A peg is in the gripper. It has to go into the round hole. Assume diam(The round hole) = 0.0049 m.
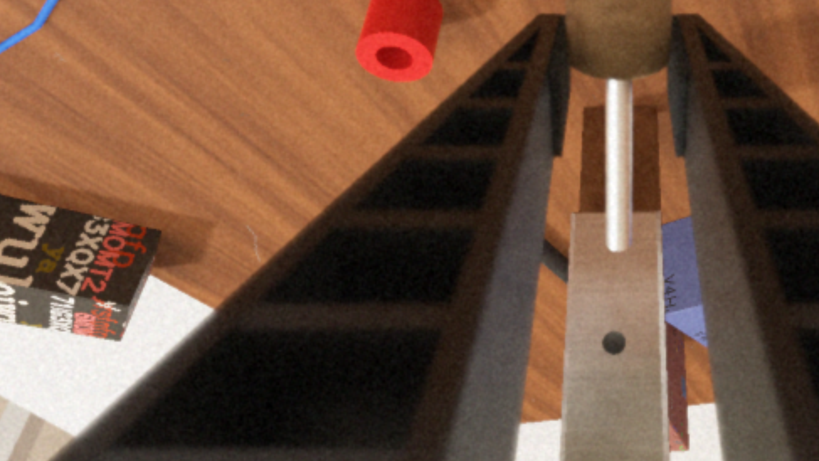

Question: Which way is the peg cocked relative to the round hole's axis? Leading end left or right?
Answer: left
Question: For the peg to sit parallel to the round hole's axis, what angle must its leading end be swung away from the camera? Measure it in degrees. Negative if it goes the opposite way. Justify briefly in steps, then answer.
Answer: Leading end at (618, 243)
30 mm back along its center line: (618, 89)
If it were straight, that would be at (609, 146)
The difference has a component of 66.6 px away from the camera
At about 5.26 px/mm, that's 66.6 / 5.26 = 12.7 mm
Its rear end leans asin(12.7 / 30) = 25° that way, so its leading end points towards the camera
=> +25
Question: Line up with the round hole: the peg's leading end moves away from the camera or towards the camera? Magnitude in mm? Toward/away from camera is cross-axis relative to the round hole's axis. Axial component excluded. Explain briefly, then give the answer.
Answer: Leading end at (618, 243), round hole at (614, 342)
Gap along the axis ≈ 34.7 mm
Pushed straight in, it lands at (626, 321)
Its miss has a component of 19.0 px away from the camera
Scale that way ≈ 4.76 px/mm
Offset = 19.0 / 4.76 = 4.0 mm
=> towards, 4.0 mm
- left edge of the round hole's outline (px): (602, 344)
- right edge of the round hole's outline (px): (625, 341)
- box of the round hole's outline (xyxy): [602, 330, 625, 354]
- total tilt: 26°
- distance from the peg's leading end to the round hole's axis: 5.1 mm
